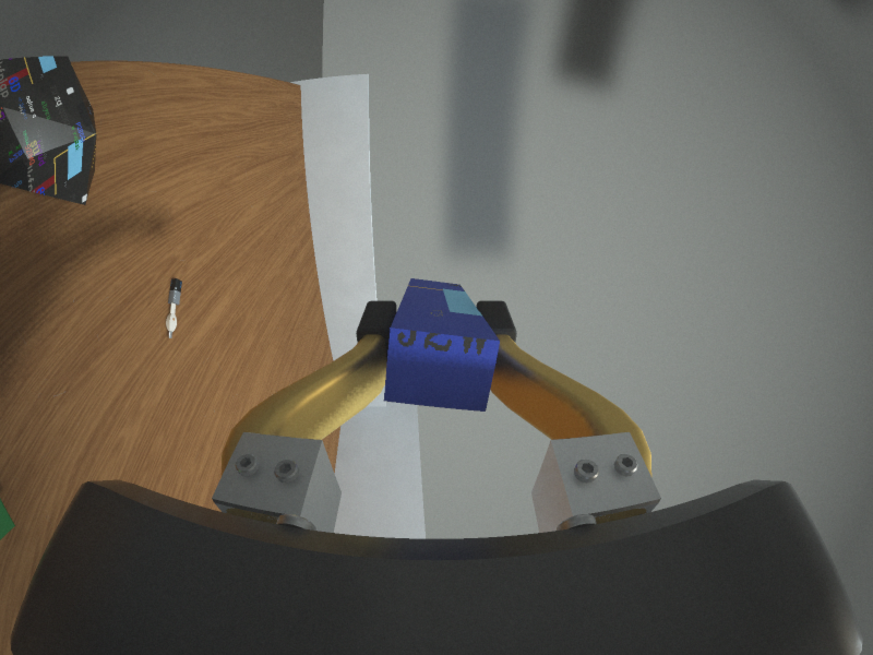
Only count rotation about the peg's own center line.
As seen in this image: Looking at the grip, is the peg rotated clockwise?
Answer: Yes
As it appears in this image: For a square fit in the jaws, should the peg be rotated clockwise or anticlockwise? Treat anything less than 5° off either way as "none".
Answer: Anticlockwise
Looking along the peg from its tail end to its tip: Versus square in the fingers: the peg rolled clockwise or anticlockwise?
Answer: Clockwise
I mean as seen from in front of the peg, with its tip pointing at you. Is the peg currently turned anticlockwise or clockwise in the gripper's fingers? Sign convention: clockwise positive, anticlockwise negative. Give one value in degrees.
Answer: -8
